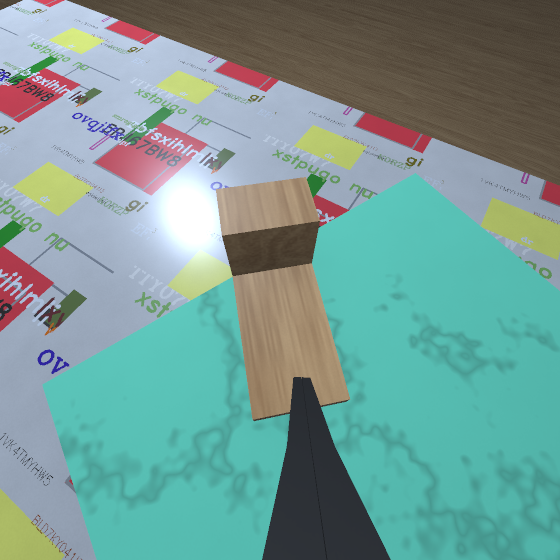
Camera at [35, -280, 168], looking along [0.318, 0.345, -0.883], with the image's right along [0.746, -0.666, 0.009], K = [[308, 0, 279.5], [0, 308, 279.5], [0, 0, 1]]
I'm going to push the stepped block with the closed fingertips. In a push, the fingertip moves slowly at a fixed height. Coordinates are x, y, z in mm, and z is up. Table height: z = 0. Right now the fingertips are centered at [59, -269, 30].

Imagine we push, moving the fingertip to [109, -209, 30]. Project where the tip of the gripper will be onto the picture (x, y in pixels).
[291, 234]

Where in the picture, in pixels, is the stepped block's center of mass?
[273, 269]

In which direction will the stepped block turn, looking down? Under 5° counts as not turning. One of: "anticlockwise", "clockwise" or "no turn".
anticlockwise
